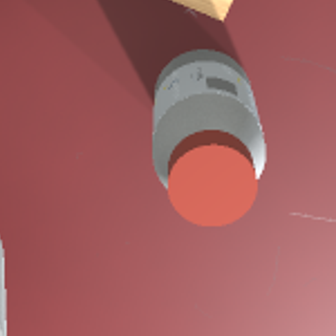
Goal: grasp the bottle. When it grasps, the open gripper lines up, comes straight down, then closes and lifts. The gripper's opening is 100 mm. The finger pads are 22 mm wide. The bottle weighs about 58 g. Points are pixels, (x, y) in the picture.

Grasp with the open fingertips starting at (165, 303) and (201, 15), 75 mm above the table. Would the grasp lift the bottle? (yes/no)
yes
